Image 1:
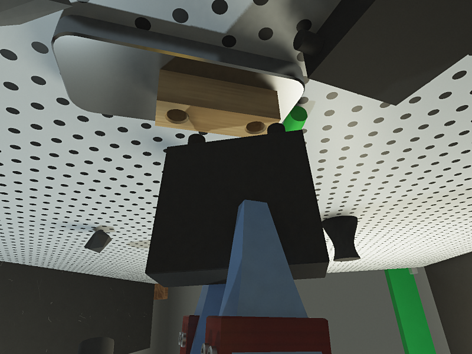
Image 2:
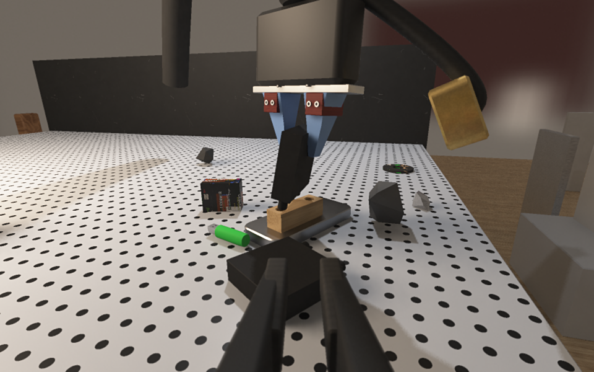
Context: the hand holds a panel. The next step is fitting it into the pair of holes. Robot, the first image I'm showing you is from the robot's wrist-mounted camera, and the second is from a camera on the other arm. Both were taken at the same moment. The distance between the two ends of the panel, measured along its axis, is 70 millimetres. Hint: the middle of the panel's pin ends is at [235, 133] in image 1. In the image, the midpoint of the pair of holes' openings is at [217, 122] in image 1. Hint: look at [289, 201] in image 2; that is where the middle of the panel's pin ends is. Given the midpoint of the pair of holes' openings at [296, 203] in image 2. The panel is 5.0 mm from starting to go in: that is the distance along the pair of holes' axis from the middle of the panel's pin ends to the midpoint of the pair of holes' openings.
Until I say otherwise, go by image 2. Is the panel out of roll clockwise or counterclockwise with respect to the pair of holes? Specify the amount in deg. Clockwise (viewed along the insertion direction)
Counterclockwise, 26.3°
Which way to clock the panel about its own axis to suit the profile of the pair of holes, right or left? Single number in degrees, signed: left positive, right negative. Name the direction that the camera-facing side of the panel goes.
+26.3
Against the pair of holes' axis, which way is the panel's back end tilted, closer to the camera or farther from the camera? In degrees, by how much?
Closer, 3.8°
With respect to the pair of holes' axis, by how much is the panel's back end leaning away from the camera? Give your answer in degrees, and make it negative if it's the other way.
-3.8
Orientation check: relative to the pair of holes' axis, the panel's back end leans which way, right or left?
Right
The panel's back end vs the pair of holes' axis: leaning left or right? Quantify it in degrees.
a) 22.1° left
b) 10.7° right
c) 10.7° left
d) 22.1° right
b
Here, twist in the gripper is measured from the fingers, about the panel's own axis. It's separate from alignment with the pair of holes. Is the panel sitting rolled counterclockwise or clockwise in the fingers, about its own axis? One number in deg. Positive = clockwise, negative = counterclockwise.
-26.7
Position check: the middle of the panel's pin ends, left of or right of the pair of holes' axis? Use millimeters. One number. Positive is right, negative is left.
-6.6
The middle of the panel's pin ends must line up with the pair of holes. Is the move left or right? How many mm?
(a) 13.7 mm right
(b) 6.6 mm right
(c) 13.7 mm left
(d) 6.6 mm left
b
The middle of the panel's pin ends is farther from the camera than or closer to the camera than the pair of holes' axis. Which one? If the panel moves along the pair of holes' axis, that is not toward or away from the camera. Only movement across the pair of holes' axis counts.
Closer
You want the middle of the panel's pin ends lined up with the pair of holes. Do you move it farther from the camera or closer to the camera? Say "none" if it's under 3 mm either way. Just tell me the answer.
Farther
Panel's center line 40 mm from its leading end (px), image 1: [236, 203]
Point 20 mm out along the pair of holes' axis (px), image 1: [218, 158]
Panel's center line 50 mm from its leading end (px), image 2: [299, 150]
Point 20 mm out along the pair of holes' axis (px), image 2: [296, 184]
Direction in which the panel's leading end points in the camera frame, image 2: [-0.18, 0.92, 0.35]
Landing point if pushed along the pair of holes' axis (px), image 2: [289, 205]
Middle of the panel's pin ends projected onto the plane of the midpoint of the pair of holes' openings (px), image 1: [235, 125]
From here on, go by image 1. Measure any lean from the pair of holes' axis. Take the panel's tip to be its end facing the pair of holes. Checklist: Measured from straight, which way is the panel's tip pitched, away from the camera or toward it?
The tip is pitched 11.2° away from the camera.
